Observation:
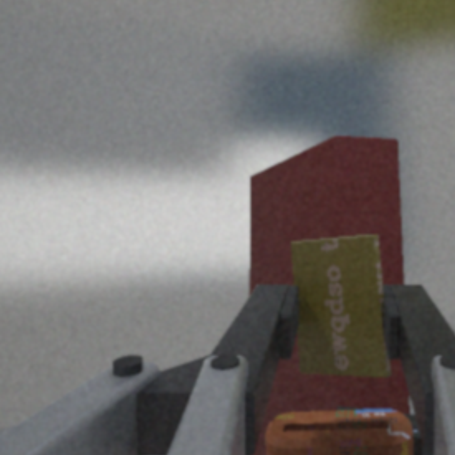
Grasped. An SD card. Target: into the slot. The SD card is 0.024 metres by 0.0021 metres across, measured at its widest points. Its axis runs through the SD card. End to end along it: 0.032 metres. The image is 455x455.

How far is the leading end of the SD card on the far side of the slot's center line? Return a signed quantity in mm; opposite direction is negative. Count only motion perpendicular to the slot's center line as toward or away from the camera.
-1

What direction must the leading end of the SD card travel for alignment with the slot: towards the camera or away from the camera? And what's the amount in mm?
away, 1 mm

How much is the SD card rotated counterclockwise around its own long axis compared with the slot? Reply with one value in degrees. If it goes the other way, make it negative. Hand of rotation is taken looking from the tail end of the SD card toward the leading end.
-30

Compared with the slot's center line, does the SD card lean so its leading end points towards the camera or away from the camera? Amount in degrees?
towards, 12°

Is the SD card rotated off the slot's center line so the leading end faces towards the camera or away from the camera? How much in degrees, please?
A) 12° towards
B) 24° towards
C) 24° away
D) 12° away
A

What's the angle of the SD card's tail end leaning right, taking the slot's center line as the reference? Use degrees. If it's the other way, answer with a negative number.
-3

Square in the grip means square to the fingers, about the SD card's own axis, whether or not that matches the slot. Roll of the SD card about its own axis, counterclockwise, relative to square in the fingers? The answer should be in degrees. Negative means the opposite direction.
-31

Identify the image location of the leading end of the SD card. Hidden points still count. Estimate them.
[344, 374]

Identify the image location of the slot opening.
[335, 426]

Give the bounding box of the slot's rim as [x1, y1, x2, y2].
[282, 420, 388, 431]

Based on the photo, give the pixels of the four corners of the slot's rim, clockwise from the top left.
[284, 424], [387, 420], [388, 428], [282, 431]

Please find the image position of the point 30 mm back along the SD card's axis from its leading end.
[333, 246]

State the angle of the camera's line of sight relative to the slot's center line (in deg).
61°

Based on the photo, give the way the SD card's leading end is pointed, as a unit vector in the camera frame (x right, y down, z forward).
[0.09, 0.98, -0.18]

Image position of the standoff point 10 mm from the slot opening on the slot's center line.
[334, 384]

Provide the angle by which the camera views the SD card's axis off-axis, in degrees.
77°

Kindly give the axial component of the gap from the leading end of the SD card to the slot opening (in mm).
13 mm

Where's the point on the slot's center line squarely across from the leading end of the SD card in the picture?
[334, 373]

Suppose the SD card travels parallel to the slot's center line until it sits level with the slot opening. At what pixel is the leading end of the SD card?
[345, 427]
